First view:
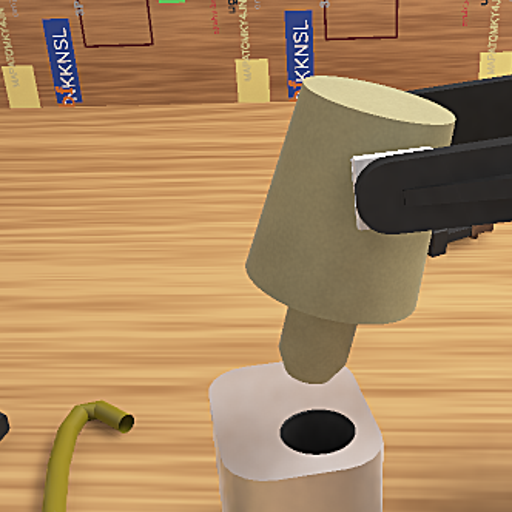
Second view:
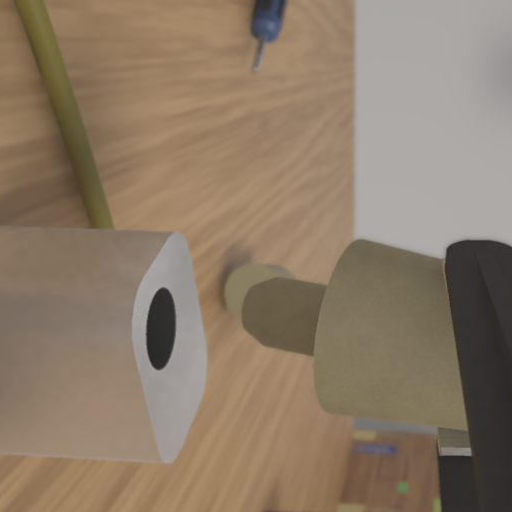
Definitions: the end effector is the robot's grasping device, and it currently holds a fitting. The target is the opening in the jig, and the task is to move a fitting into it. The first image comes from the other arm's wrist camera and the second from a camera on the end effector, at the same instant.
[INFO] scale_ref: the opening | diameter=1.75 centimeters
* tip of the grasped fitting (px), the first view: (308, 371)
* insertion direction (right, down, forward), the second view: [-1.00, -0.04, 0.08]
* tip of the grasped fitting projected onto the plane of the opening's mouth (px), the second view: (162, 304)
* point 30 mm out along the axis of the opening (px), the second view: (297, 334)
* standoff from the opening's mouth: 0.020 m
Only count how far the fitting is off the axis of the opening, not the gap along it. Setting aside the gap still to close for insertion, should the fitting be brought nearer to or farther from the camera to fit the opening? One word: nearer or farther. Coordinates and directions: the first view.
farther
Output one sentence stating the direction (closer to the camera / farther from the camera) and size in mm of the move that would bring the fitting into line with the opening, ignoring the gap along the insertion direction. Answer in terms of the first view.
Move it 5 mm farther from the camera.
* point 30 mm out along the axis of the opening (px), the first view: (313, 321)
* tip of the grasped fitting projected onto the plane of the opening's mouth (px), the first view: (311, 444)
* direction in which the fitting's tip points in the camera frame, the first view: [-0.21, 0.86, 0.47]
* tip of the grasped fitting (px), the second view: (253, 308)
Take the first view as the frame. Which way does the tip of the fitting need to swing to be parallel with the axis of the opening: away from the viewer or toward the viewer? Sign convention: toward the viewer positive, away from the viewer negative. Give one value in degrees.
-2
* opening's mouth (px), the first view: (317, 431)
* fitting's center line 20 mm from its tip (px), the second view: (339, 324)
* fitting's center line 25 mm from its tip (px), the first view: (334, 269)
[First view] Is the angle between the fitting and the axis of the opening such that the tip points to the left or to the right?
left
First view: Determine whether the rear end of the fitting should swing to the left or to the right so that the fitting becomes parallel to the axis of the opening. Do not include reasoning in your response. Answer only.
left
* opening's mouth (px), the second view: (161, 328)
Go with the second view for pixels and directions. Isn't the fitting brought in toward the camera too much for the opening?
Yes
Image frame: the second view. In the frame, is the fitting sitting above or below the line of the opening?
Above
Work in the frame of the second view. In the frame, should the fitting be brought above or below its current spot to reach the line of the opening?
Below
